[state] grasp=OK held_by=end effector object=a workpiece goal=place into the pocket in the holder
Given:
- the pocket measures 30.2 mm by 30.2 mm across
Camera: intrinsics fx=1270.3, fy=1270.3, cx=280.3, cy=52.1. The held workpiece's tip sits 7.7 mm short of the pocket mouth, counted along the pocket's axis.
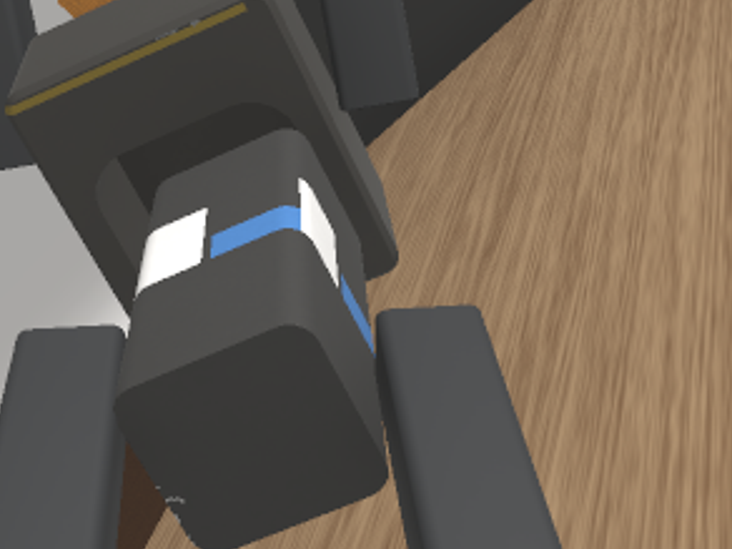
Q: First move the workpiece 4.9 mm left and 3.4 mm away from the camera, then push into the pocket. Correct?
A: Not yet. Swing the workpiece's back end 2° right, pivoting on its tip. Then make that move, and slide it straight in.

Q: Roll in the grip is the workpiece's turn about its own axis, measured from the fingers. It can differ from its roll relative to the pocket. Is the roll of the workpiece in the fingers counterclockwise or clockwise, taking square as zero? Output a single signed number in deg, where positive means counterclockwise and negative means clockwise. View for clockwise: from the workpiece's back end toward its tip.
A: 24

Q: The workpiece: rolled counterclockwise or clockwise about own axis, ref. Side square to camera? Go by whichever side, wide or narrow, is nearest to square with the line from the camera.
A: counterclockwise
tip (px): (258, 222)
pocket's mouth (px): (223, 217)
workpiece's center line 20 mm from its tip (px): (256, 300)
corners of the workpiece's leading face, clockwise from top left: (147, 187), (297, 120), (368, 256), (222, 317)
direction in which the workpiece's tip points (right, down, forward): [0.00, -0.35, 0.94]
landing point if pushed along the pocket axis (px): (257, 195)
